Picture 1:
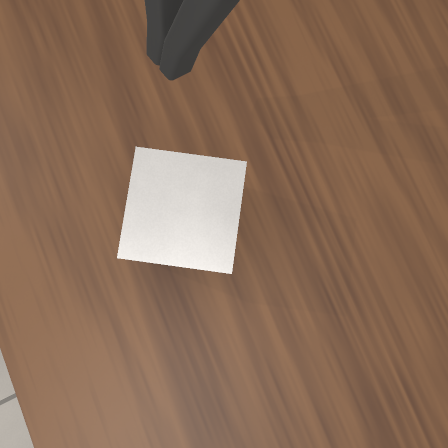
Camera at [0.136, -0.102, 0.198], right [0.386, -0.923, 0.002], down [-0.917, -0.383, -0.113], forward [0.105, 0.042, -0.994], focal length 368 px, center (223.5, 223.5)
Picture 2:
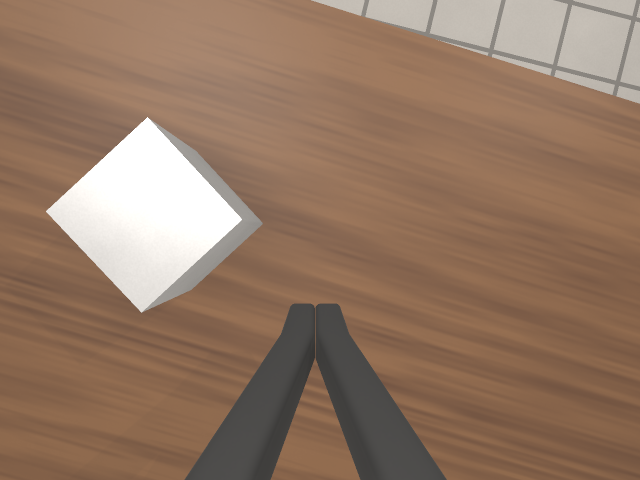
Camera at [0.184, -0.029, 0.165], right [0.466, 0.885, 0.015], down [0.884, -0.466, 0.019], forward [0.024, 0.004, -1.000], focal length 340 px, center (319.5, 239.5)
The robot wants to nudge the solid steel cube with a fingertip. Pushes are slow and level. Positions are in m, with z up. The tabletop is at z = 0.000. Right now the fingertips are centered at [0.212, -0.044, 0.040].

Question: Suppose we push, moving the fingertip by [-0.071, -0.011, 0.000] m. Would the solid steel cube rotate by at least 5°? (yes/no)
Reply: yes

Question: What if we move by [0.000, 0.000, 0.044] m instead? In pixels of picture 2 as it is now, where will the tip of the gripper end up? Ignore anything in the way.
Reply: [315, 365]

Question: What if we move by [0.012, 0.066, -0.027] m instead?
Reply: [456, 257]

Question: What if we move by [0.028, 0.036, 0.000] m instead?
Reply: [434, 340]

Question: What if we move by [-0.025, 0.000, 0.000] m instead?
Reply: [283, 259]

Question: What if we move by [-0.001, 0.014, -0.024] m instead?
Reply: [343, 289]

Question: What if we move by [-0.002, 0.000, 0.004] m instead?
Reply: [312, 316]
